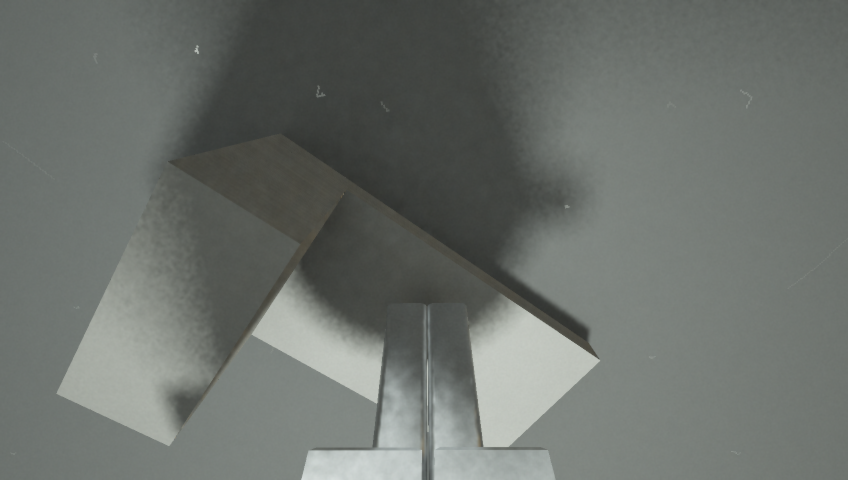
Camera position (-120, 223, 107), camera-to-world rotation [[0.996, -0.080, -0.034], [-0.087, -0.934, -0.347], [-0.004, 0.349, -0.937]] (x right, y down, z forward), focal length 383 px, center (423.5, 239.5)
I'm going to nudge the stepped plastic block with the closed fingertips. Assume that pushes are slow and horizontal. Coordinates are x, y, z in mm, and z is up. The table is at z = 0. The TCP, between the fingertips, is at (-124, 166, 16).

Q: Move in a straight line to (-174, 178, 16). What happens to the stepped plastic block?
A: It slides along with almost no turn.

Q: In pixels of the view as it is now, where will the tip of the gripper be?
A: (238, 294)

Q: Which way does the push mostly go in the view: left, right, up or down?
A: left
